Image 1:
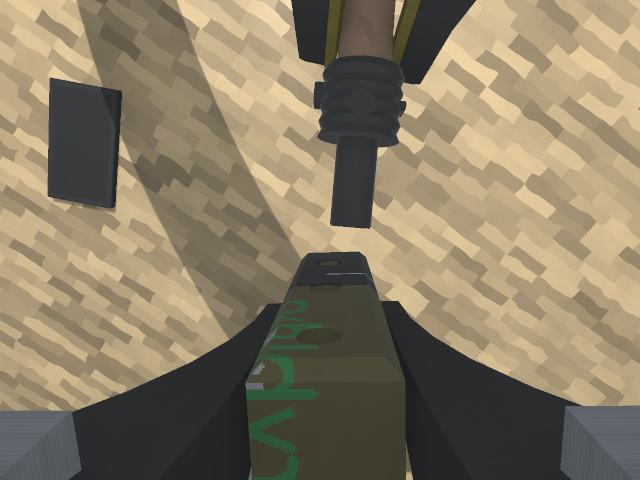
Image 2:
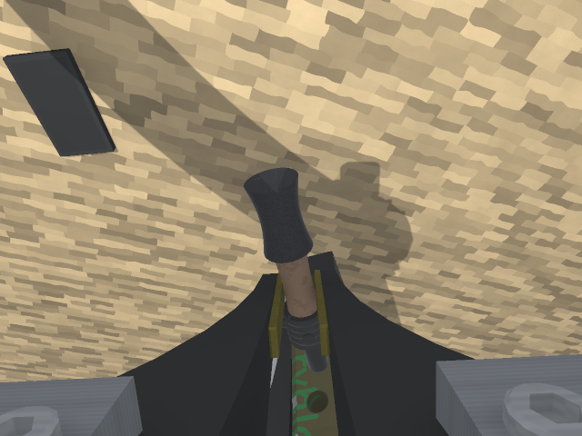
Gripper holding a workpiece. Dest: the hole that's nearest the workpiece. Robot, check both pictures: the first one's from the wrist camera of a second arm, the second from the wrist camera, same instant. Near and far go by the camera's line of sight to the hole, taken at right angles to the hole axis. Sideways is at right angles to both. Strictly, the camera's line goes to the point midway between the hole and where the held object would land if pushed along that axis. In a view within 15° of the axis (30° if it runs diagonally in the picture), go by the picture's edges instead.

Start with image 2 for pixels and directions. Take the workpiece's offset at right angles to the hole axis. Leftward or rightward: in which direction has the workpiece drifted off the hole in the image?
Rightward
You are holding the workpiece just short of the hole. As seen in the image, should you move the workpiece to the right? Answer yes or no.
No
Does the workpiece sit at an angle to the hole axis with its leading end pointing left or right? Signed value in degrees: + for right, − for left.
-8.5
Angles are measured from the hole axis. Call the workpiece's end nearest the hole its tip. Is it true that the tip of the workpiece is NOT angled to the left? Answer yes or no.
no
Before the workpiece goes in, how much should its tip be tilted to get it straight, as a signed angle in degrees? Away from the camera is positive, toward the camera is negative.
+3.1°
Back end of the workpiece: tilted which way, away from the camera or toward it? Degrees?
Away from the camera, 3.1°
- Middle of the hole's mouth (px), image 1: (318, 334)
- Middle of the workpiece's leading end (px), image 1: (350, 227)
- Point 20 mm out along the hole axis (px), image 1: (313, 204)
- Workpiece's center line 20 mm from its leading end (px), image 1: (361, 95)
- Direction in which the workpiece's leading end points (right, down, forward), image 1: [-0.08, 1.00, 0.05]
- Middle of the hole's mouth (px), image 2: (316, 400)
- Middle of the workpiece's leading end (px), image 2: (318, 363)
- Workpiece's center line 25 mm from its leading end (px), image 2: (302, 302)
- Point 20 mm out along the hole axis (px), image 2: (297, 367)
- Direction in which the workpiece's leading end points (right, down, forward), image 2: [0.20, 0.85, 0.49]
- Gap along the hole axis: 16.2 mm
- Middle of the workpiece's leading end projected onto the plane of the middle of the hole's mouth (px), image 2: (332, 390)
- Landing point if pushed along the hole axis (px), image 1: (352, 327)
